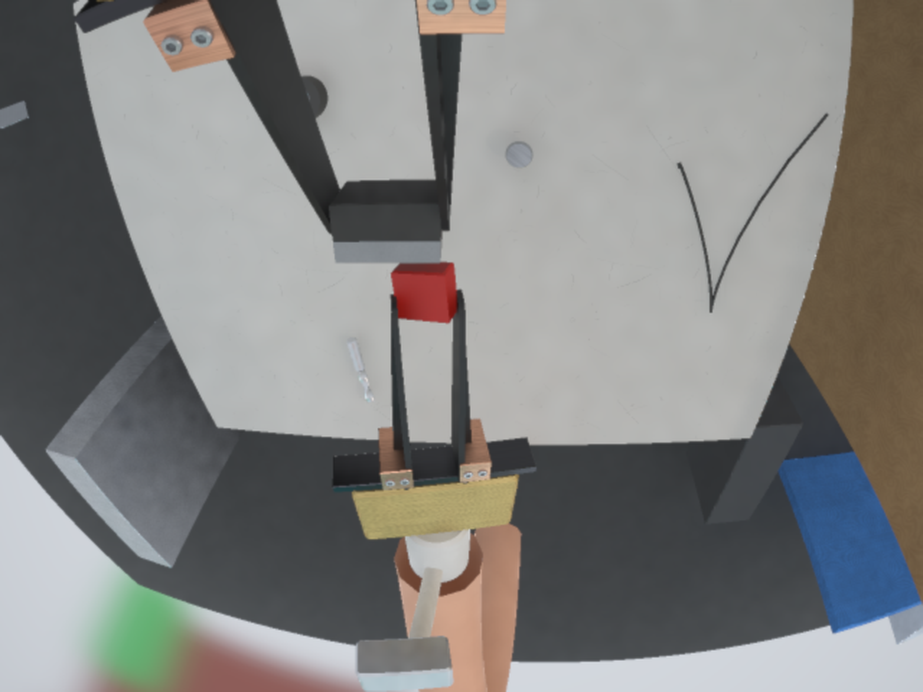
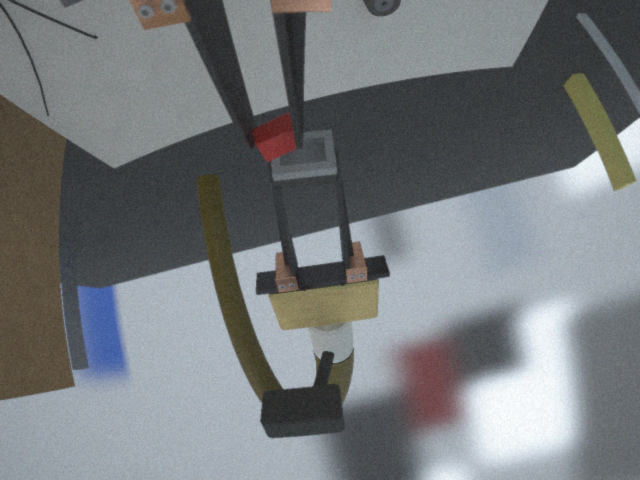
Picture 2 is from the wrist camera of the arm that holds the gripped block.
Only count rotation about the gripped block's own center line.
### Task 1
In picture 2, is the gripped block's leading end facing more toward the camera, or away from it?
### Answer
Away
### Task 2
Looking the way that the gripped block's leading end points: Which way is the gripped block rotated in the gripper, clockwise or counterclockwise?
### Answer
Counterclockwise
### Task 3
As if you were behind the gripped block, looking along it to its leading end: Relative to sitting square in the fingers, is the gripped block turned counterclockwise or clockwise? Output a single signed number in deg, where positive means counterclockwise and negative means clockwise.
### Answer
26
